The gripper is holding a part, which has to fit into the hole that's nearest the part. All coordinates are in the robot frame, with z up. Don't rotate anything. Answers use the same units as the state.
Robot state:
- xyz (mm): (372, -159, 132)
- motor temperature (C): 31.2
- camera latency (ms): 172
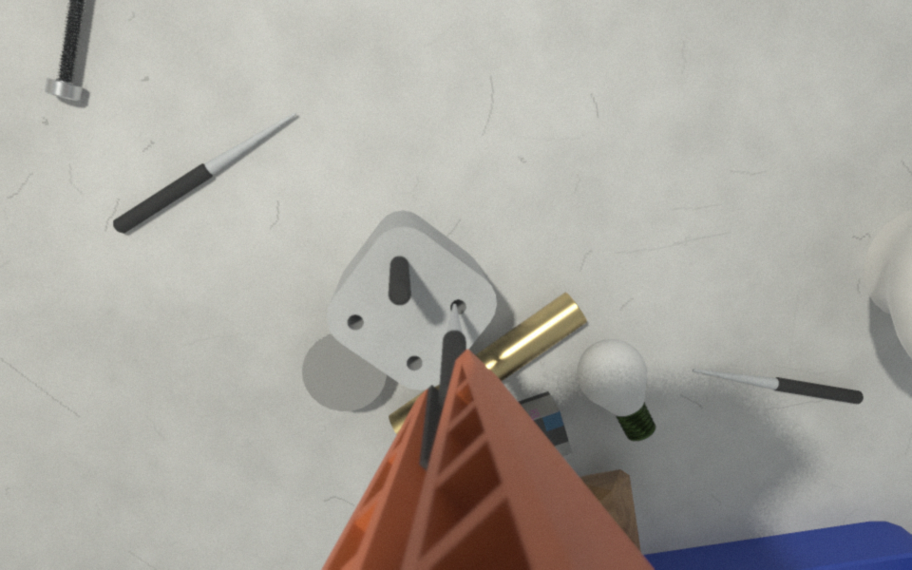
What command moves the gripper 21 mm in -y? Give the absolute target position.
(372, -180, 132)
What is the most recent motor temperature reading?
31.2 C
